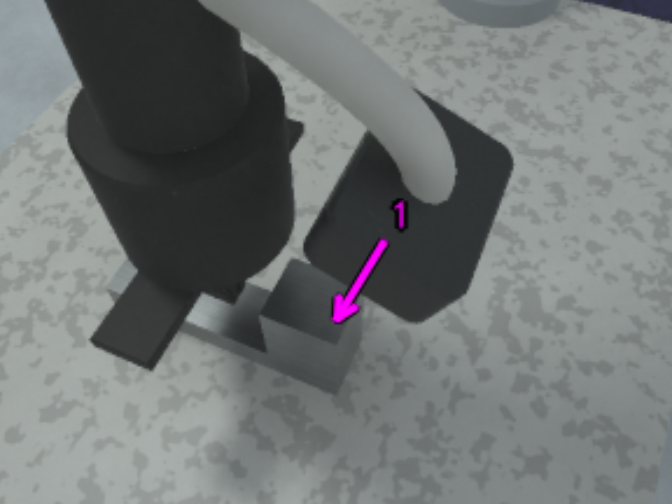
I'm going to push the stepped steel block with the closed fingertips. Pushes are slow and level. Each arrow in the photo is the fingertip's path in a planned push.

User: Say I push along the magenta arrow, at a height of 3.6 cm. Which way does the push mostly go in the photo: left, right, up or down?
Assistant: down

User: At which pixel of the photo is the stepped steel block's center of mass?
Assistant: [262, 316]

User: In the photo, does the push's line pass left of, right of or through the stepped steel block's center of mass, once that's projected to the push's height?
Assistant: Right of it

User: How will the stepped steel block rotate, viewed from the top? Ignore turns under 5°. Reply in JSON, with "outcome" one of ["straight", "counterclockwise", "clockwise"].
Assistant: {"outcome": "clockwise"}
